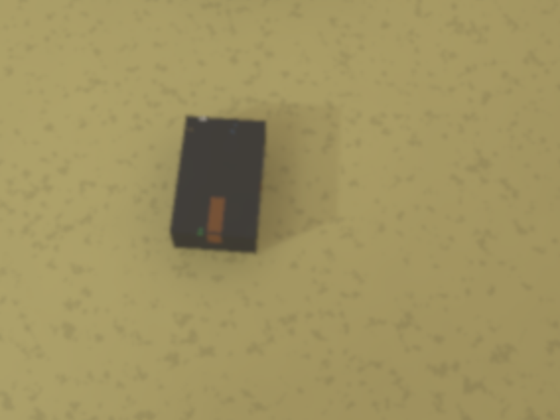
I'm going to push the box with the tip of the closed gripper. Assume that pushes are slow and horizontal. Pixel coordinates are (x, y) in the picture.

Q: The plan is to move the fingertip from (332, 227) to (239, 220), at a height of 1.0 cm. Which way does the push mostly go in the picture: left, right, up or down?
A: left

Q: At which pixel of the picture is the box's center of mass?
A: (220, 183)

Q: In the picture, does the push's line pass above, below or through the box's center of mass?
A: Below it

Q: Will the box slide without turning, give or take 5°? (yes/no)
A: no
